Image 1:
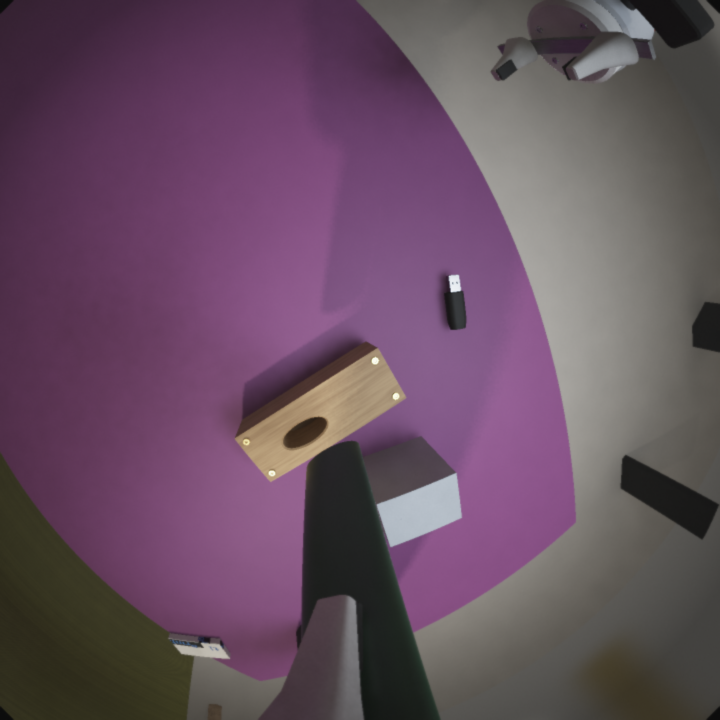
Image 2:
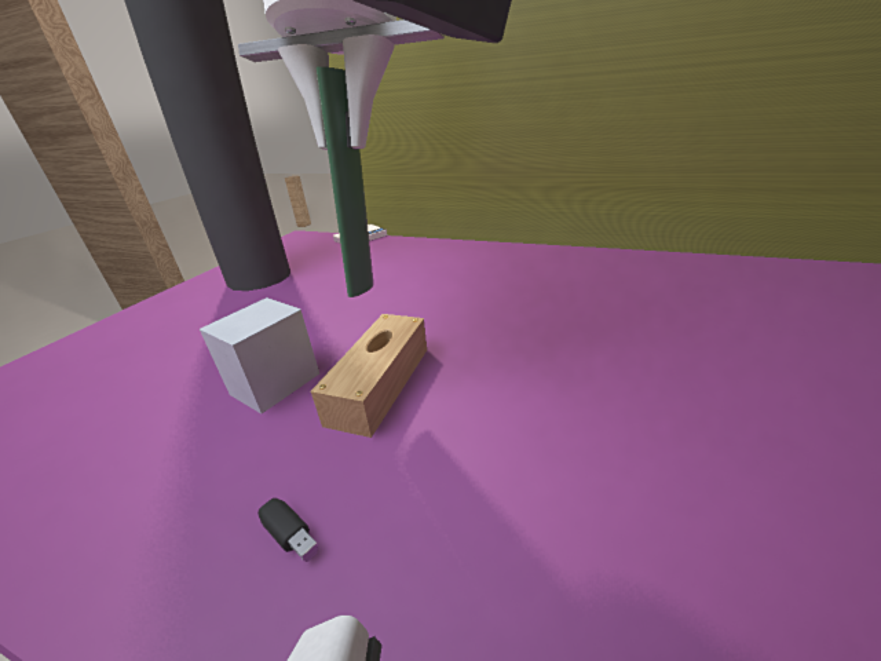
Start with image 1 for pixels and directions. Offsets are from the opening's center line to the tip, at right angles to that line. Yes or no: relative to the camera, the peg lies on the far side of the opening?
No

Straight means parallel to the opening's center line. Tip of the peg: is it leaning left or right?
Right.

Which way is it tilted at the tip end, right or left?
right

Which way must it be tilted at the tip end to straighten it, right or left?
left

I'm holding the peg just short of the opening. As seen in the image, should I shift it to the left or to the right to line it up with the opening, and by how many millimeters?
To the left, 12.2 mm

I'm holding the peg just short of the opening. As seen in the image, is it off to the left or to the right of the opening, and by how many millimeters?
To the right, 12.2 mm
